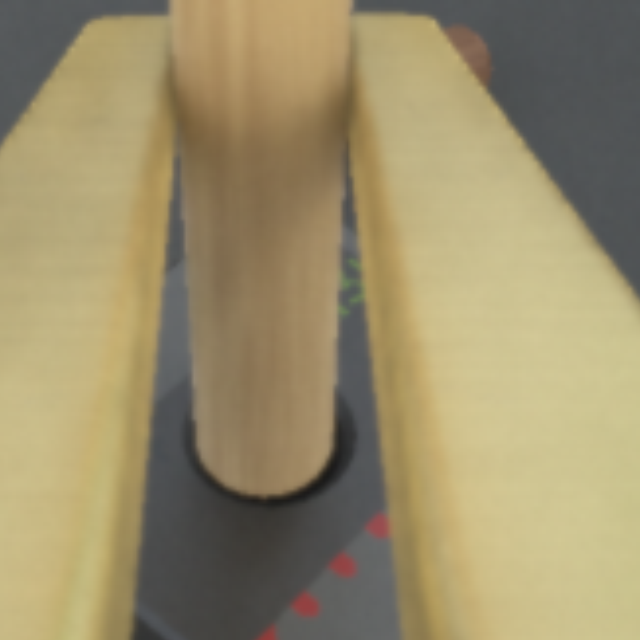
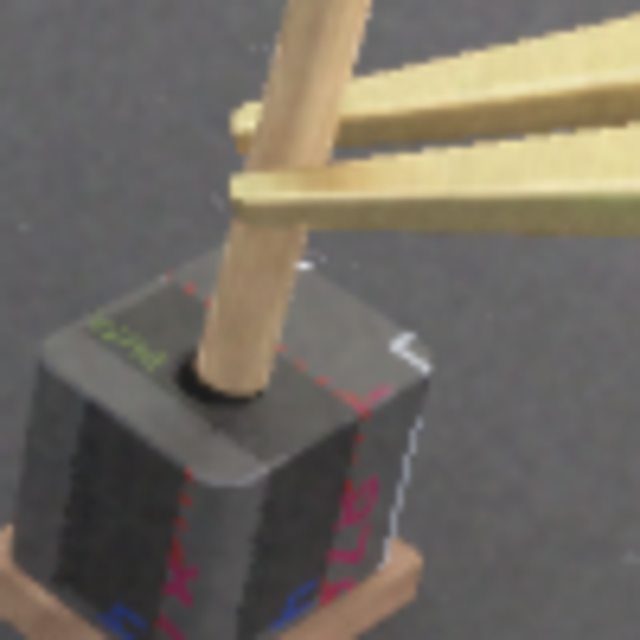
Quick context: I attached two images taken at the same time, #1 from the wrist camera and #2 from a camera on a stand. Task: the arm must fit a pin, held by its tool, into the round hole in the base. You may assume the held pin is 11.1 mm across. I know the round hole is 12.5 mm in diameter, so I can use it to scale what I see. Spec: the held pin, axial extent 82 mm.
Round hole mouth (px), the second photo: [218, 376]
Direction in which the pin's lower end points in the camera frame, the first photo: [0.01, 0.73, 0.69]
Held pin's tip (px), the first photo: [264, 435]
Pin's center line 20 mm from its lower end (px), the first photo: [263, 280]

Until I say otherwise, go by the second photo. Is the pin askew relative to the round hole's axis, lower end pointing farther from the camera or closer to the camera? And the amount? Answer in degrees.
1 degree farther

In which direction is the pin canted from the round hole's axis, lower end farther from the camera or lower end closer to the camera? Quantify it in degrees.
1 degree farther
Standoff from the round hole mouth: 2 mm
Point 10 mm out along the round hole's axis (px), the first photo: [271, 355]
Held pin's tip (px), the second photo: [232, 369]
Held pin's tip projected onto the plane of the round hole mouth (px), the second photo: [230, 380]
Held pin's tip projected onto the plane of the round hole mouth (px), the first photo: [263, 450]
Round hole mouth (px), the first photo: [269, 432]
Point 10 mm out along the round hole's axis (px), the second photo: [228, 324]

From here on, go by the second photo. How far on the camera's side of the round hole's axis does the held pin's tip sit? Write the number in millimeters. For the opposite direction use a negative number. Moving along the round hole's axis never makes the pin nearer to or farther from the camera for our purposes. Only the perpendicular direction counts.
0
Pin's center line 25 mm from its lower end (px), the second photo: [266, 239]
